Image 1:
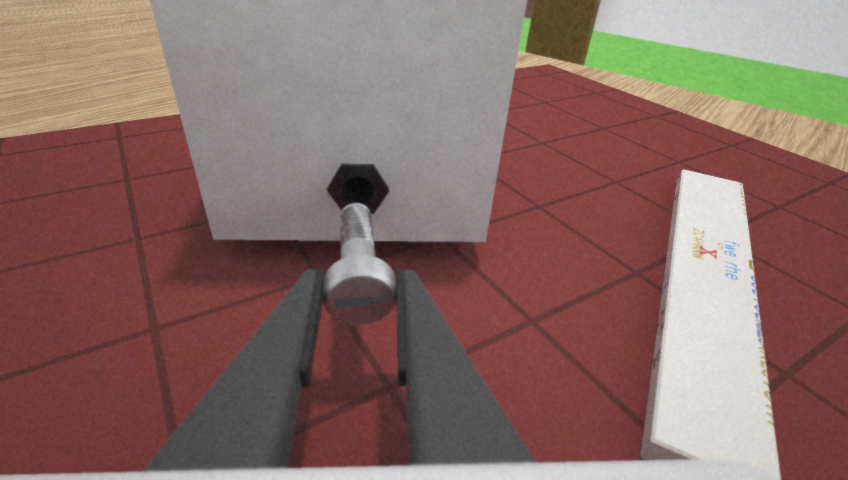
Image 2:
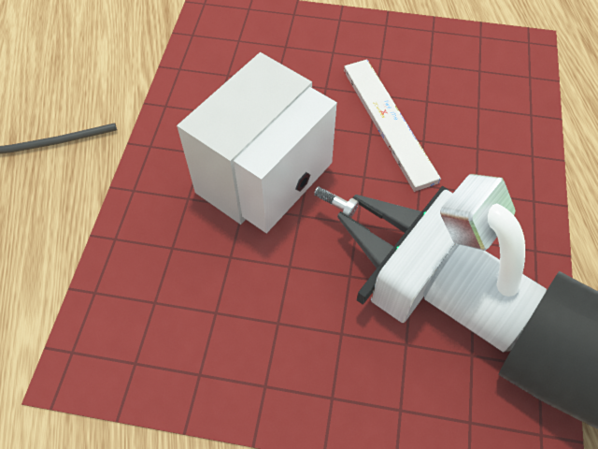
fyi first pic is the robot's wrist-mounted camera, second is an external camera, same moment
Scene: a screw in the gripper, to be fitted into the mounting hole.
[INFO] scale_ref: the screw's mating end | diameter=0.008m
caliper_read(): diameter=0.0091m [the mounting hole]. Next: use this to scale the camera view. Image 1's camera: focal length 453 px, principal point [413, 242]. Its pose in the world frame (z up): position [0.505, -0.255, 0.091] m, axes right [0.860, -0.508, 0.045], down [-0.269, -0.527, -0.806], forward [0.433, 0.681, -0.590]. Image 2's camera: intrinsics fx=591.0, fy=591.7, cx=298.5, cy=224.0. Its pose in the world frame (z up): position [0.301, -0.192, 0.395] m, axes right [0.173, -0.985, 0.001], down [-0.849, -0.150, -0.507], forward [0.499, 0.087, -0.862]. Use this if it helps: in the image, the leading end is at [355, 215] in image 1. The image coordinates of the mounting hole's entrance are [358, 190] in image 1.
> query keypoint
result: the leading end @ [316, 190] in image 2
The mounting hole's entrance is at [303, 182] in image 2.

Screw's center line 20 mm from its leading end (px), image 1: [358, 263]
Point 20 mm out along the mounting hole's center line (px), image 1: [353, 231]
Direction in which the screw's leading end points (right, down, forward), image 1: [-0.13, -0.59, 0.80]
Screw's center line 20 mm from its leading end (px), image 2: [339, 203]
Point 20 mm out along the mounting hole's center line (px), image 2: [325, 196]
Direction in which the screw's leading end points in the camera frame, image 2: [-0.84, -0.47, 0.28]
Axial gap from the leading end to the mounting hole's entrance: 12.2 mm
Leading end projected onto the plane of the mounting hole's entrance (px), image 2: [303, 182]
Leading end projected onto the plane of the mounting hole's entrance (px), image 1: [358, 192]
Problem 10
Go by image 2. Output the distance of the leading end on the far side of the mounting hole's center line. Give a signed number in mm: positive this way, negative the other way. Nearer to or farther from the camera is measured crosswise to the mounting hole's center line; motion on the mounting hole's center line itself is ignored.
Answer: +0.3
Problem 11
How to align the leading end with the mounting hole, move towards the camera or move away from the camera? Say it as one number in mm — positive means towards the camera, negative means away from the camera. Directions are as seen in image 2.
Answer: +0.3
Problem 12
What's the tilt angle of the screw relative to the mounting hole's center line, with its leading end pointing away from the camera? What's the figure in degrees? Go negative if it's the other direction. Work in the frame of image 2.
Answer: -2.3
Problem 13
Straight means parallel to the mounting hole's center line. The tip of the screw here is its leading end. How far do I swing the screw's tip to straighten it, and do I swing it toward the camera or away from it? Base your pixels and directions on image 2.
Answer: 2.3°, away from the camera
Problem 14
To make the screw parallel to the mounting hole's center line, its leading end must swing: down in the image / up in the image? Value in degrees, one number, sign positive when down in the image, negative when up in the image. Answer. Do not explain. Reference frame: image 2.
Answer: -4.5
